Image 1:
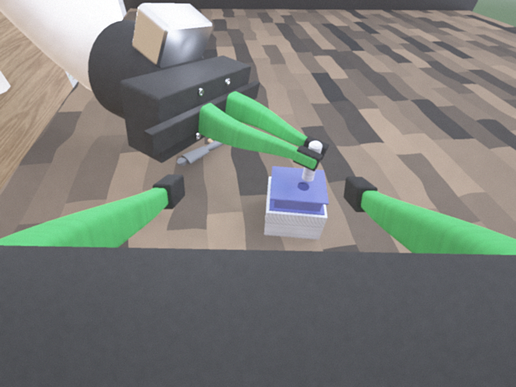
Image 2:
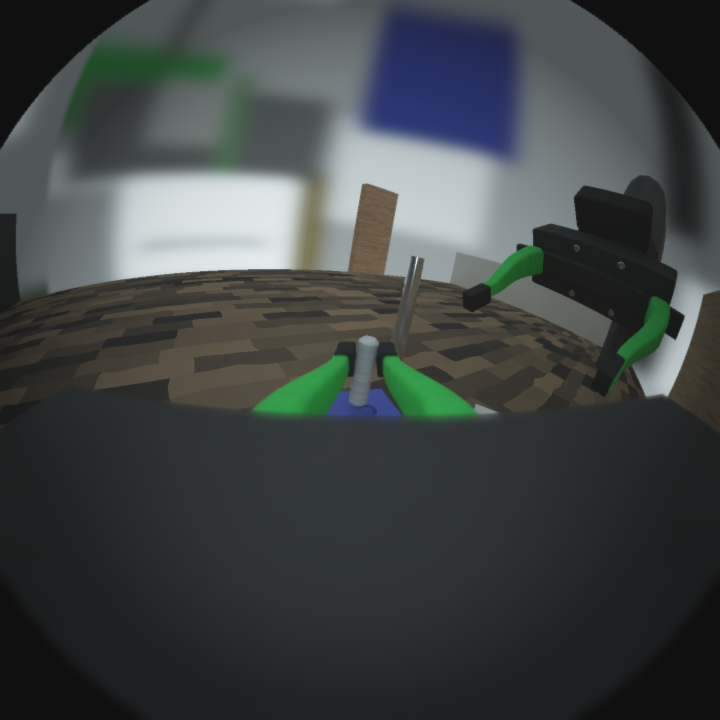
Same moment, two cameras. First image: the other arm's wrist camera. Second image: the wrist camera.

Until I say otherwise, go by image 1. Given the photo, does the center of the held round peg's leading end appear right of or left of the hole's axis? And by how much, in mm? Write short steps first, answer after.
Tip at (307, 179), hole at (303, 186)
Gap along the axis ≈ 2.7 mm
Pushed straight in, it lands at (306, 181)
Its miss has a component of 2.0 px right
Scale that way ≈ 1.33 px/mm
Offset = 2.0 / 1.33 = 1.5 mm
Final answer: 1.5 mm right
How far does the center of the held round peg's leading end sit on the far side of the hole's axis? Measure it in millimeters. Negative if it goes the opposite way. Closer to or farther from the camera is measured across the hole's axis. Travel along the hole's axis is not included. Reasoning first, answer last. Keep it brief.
Image 1: tip at (307, 179), hole at (303, 186)
Image 2: tip at (357, 403), hole at (368, 409)
Let g be the gap along the axis, d the offset away from image 1's camera, and s the offset to the right in image 1
s ≈ 1.5 mm
In image 1 it looks 5.8 mm out along the axis: 0.72 g + 0.69 d = 5.8
In image 2 it looks 2.0 mm out along the axis: 0.81 g - 0.18 d + 0.56 s = 2.0
Solving: g = 2.7 mm, d = 5.6 mm
Final answer: 5.6
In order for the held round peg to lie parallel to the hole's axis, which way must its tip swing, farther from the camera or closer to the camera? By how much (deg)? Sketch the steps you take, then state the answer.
Tip at (307, 179)
30 mm back along its center line: (315, 147)
If it were straight, that would be at (315, 147)
The difference has a component of 0.0 px farther from the camera
At about 0.87 px/mm, that's 0.0 / 0.87 = 0.0 mm
Its top leans asin(0.0 / 30) = 0° that way
Final answer: 0°
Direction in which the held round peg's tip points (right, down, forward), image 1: [-0.04, 0.68, 0.73]
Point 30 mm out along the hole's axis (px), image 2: (380, 353)
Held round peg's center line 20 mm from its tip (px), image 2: (364, 366)
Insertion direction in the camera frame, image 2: [-0.16, 0.89, 0.43]
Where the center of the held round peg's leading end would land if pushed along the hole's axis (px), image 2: (356, 407)
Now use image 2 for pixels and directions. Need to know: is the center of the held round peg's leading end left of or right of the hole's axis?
Left
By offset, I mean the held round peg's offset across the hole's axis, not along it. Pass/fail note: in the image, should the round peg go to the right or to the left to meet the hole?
To the right
